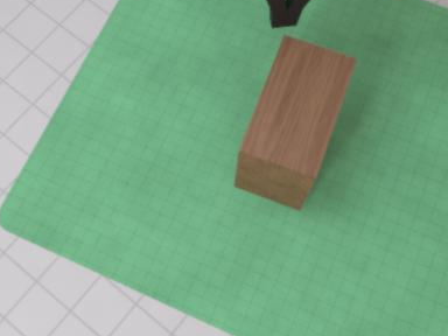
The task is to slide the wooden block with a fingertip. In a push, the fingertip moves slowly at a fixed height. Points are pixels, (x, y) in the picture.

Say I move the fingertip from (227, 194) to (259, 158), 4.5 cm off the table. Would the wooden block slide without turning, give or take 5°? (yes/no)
yes
